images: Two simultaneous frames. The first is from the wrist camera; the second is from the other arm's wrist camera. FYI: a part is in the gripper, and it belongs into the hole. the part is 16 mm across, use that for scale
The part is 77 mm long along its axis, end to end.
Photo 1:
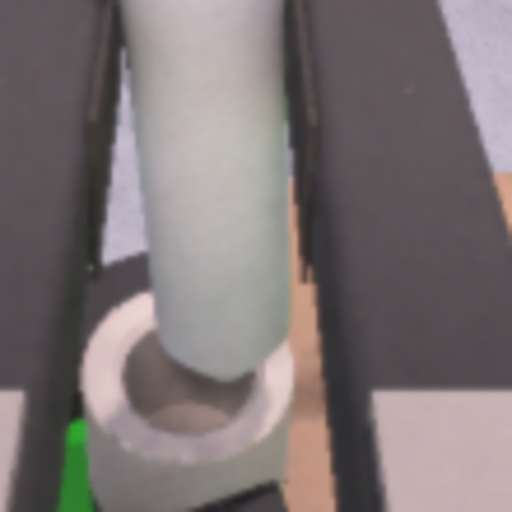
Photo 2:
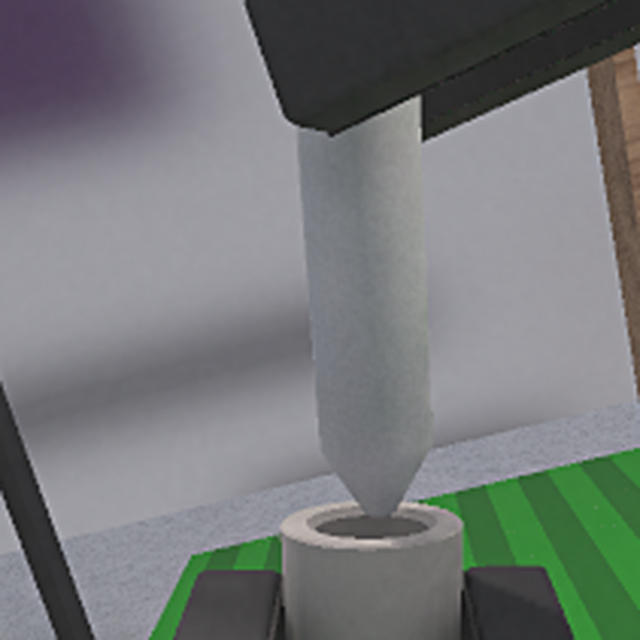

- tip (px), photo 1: [226, 365]
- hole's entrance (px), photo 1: [188, 369]
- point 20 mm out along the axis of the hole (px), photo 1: [189, 268]
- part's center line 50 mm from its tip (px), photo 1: [207, 72]
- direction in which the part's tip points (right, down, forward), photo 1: [0.01, 0.73, 0.69]
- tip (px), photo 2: [380, 511]
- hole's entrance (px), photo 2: [371, 521]
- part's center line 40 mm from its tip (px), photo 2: [363, 217]
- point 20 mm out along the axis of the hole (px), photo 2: [369, 377]
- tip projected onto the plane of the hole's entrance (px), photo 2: [380, 513]
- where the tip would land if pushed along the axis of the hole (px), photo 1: [226, 366]

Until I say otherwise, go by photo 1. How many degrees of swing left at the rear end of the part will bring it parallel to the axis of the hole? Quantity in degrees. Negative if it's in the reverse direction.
-3

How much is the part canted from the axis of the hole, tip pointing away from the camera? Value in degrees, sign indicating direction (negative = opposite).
-1

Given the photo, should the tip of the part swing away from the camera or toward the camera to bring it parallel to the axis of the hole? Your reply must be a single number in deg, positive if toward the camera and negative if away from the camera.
-1

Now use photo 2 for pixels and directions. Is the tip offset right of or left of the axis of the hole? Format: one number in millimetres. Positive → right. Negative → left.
1.2

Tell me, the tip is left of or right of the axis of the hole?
right

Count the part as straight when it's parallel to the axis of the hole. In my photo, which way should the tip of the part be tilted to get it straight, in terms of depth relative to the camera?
Toward the camera

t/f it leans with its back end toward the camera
true
